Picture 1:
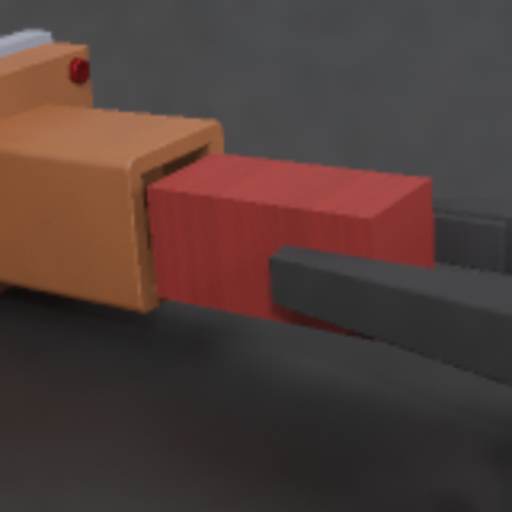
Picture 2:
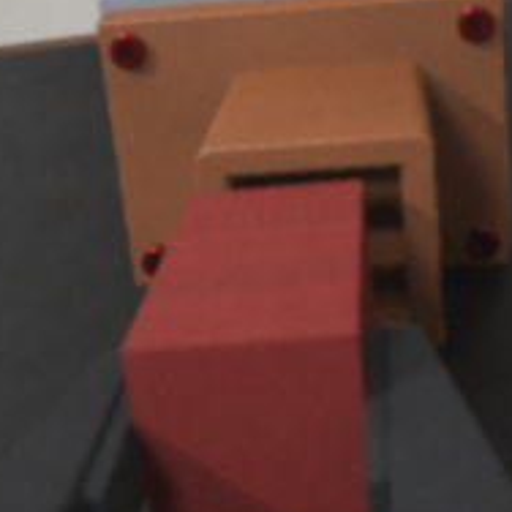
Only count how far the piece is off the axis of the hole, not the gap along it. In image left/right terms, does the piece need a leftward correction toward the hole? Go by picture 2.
No

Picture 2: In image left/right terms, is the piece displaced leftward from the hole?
Yes

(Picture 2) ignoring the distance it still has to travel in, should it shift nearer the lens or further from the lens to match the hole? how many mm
nearer the lens, 0.8 mm
